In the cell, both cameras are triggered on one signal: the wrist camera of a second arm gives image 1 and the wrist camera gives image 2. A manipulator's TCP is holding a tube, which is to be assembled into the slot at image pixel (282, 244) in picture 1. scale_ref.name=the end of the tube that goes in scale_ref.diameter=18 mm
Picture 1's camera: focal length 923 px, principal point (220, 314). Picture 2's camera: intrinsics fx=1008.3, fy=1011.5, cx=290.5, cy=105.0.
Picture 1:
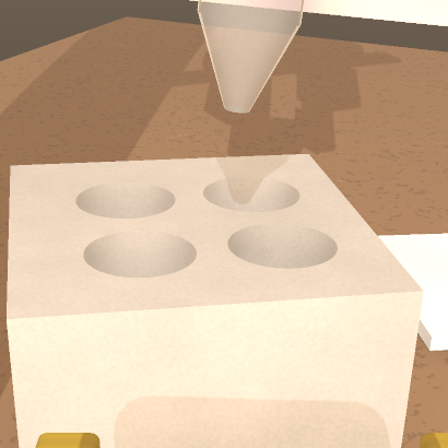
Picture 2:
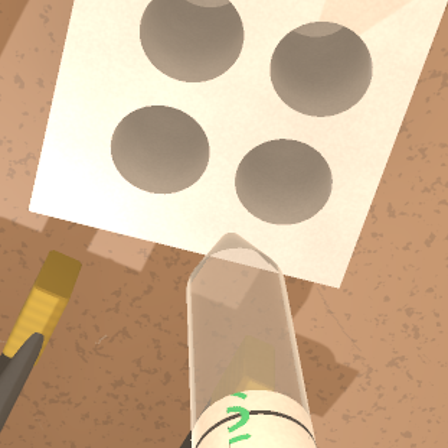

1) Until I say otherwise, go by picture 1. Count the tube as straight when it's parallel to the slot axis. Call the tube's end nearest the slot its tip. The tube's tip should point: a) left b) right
b

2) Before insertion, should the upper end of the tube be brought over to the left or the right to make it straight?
left

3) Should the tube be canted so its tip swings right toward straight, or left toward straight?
Right

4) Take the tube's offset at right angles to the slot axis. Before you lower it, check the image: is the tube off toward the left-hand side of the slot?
Yes

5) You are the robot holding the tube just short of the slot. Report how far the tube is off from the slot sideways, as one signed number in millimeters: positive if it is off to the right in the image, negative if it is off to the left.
-10 mm

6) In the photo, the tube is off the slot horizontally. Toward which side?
The left side

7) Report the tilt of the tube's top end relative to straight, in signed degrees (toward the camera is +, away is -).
-3°

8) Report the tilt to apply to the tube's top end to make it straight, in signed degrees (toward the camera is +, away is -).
+3°

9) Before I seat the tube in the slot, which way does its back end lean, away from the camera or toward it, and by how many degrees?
Away from the camera, by 3 degrees.

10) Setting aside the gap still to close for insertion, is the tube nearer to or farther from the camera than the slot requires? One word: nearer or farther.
nearer

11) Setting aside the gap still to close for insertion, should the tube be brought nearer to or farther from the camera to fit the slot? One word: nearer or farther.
farther
